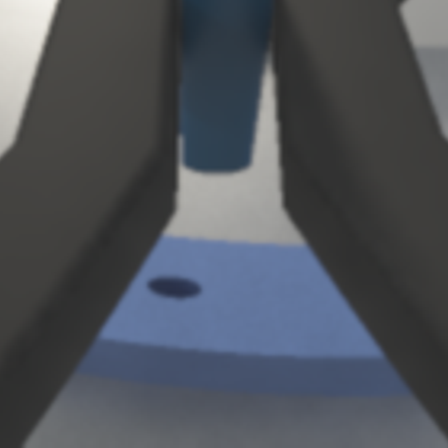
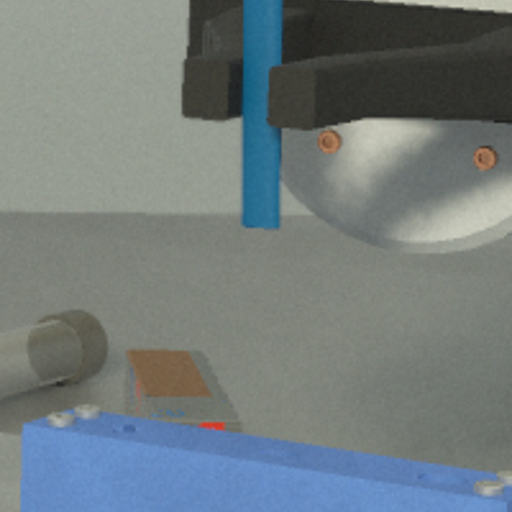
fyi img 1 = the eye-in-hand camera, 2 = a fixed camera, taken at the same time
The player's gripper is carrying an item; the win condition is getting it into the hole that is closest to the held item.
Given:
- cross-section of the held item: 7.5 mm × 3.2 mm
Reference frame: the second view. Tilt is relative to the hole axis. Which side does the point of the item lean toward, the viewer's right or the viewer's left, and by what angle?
The viewer's right, 2°
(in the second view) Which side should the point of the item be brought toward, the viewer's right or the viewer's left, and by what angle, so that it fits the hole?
The viewer's left, 2°
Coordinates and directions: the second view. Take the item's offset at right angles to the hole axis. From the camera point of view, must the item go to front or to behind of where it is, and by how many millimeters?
To front, 3.8 mm
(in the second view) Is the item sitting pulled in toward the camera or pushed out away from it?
Pushed out away from the camera, 3.8 mm.
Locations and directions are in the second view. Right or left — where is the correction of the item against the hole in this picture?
Right
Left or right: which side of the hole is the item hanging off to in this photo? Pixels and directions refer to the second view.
left
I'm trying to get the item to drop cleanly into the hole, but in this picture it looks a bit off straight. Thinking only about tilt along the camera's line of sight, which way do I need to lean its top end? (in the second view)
Toward the camera
